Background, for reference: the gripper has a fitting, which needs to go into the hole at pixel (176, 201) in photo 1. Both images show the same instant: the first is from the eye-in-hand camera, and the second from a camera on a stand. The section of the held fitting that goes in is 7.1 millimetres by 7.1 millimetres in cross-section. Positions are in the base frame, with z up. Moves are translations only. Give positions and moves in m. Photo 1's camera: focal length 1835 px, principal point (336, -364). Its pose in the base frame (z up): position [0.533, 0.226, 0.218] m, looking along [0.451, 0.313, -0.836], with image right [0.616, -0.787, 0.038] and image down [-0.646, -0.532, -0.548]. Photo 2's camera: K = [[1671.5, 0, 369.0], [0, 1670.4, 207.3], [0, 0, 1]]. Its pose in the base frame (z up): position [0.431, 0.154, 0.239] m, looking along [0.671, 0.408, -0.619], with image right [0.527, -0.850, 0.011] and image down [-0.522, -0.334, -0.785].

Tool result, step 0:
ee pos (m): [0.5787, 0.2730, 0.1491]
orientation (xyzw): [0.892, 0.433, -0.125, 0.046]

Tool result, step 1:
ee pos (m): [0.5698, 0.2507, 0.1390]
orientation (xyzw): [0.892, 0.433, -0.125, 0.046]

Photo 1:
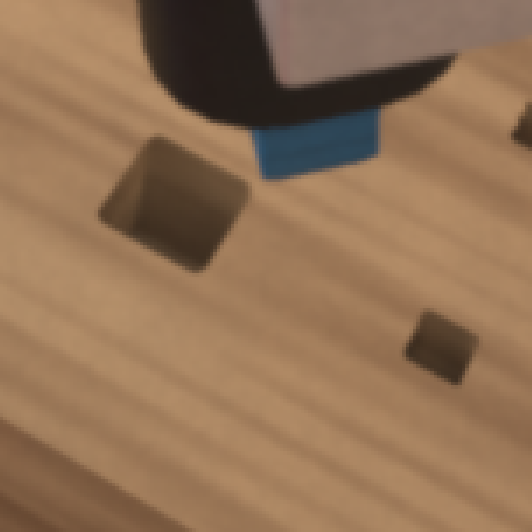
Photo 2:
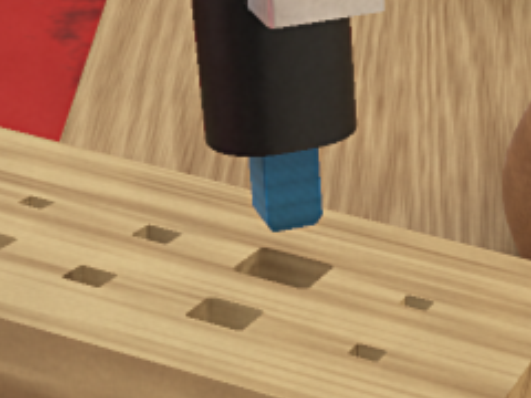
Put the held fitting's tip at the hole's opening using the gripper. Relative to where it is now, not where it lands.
[-0.0053, 0.0065, -0.0146]
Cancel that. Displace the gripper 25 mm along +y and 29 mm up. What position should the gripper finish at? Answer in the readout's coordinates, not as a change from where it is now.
[0.5698, 0.2757, 0.1680]
